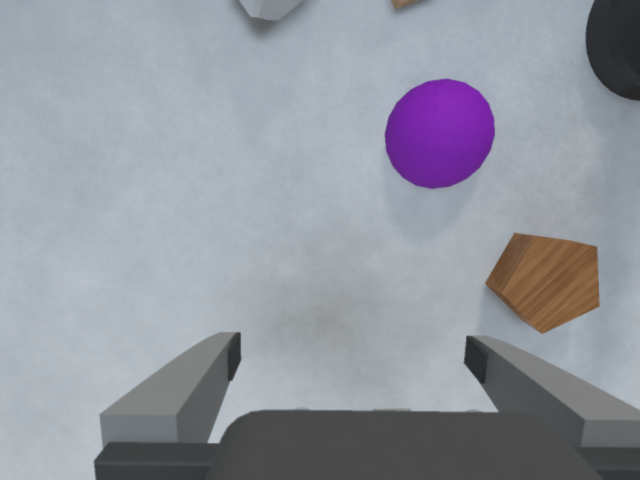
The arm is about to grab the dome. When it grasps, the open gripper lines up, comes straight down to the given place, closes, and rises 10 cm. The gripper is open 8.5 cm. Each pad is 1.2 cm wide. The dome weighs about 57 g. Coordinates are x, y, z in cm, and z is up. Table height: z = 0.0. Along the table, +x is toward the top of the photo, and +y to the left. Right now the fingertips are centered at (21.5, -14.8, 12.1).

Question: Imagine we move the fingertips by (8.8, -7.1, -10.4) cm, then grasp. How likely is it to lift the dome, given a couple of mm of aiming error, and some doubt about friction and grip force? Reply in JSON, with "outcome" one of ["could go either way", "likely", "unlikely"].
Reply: {"outcome": "could go either way"}
